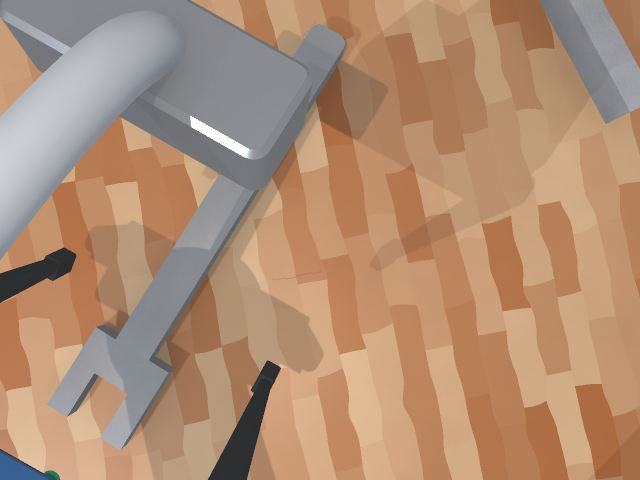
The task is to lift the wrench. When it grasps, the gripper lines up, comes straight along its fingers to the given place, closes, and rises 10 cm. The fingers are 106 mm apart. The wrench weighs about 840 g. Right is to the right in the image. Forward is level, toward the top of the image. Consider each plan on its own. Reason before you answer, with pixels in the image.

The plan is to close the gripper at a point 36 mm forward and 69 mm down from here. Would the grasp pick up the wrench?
Open fingertips: (124, 205) and (274, 287)
Their height above the table: 9 mm
Way in: clear.
The fingers overlap it by 6 mm from their tips.
Width at the pads: 23 mm
Once gripped, the pads press on it head-on.
Weight: about 840 g
Center of mass: (200, 245)
The pads can hold that.
Answer: Yes

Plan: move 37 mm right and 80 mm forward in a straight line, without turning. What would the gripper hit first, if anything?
Path of the gripper's tip: (168, 315) to (244, 153)
Height above the table: 78 mm to 78 mm
Nothing is in the way.
Answer: Nothing
